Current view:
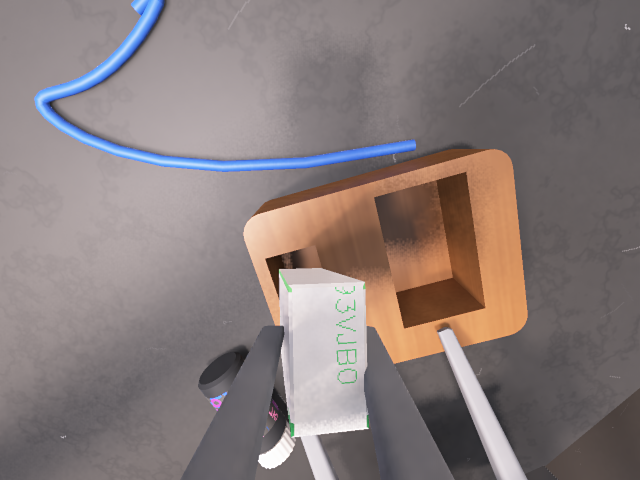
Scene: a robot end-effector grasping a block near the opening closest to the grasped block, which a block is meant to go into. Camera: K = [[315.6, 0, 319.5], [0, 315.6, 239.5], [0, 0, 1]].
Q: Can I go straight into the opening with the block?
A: No. Swing the block's rear end 6.5 deg left and 19.0 deg away from the camera, pivoting on its leading end. Roll it 15.9 deg counterclockwise, as seen from its rear end. Move the block 2.4 mm toward the camera. Then push it straight in.
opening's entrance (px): [302, 290]
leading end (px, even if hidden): [300, 307]
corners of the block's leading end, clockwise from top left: [280, 270], [318, 269], [320, 343], [282, 346]
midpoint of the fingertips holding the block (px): [318, 330]
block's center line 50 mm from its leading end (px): [318, 338]
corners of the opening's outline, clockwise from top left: [264, 258], [315, 245], [337, 320], [290, 332]
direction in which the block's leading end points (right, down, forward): [-0.16, 0.04, 0.99]
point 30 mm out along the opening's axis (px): [299, 324]
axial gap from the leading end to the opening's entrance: 12.4 mm
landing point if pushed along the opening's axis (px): [301, 294]
